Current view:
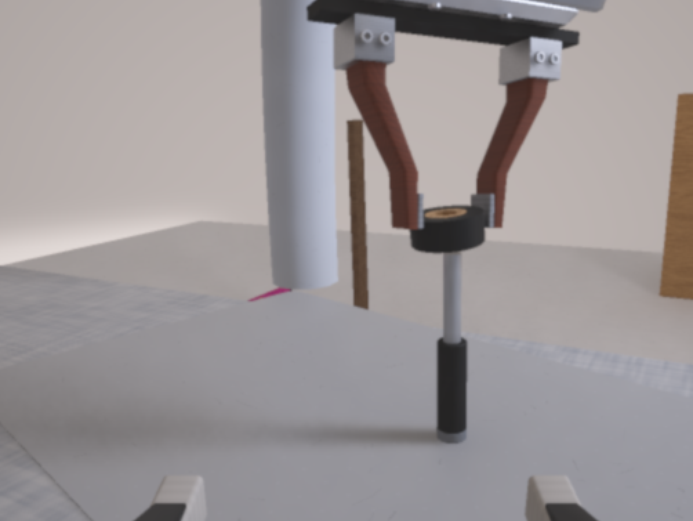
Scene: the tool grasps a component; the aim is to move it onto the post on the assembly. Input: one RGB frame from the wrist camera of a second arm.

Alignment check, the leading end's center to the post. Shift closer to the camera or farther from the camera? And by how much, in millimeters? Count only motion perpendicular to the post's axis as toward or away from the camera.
Unclear from this view: somewhere between 4.0 mm closer and 9.0 mm farther. I'd look again from closer, or from another side.

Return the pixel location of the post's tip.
(452, 253)

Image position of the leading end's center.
(448, 243)

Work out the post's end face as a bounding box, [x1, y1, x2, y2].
[443, 251, 461, 255]

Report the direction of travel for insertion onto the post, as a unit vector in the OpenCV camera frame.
[0.03, 0.97, 0.26]

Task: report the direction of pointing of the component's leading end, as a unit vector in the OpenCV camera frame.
[0.11, 0.95, 0.29]

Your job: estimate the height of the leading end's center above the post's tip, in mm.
4.2 mm

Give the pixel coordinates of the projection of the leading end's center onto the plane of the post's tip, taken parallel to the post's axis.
(448, 252)

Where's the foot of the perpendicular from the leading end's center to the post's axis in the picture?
(452, 244)
